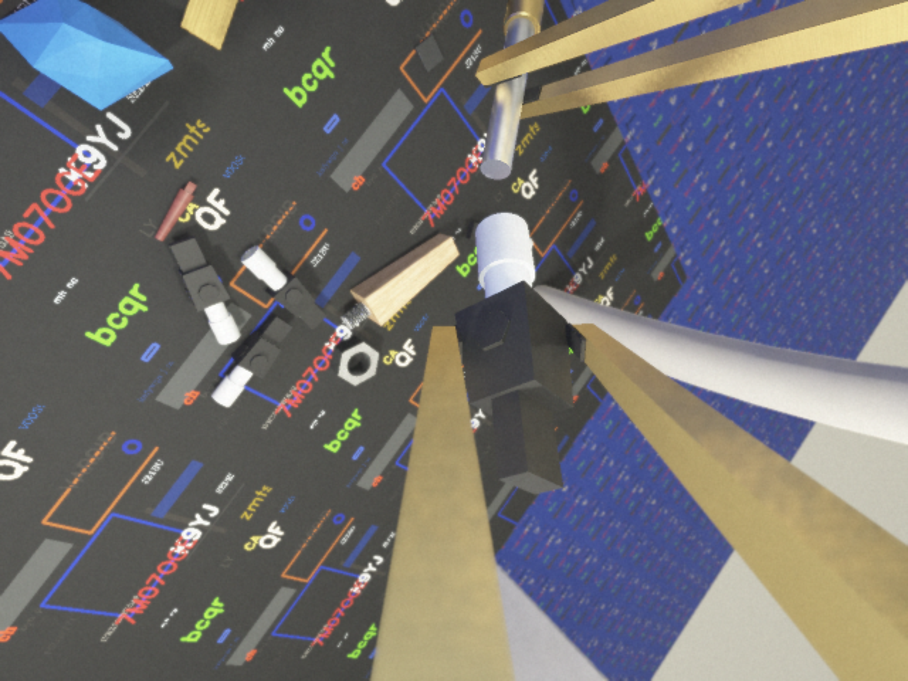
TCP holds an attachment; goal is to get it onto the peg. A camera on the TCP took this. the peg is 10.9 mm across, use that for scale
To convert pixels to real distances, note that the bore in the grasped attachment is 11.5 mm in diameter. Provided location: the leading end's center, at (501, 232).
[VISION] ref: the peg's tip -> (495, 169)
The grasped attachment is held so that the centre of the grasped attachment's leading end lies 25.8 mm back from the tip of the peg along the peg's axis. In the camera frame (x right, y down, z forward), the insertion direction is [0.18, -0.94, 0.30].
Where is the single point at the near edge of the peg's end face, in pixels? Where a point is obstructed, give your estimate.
(496, 159)
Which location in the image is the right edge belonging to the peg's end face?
(510, 172)
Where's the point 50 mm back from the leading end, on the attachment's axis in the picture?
(517, 361)
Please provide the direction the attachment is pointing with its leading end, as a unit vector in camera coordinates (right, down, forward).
[-0.04, -0.84, 0.54]
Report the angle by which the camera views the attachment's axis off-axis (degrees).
46 deg
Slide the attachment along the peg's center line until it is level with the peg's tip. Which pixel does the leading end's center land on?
(512, 167)
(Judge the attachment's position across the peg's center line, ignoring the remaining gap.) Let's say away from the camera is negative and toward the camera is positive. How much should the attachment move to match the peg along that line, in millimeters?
-2.6 mm
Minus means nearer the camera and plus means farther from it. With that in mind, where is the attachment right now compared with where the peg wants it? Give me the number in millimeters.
-2.6 mm
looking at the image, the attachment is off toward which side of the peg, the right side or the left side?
the right side
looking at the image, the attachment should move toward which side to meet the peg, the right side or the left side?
the left side
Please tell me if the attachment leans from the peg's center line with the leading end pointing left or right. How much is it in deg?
left, 12 deg
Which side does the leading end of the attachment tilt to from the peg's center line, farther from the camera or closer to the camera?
farther
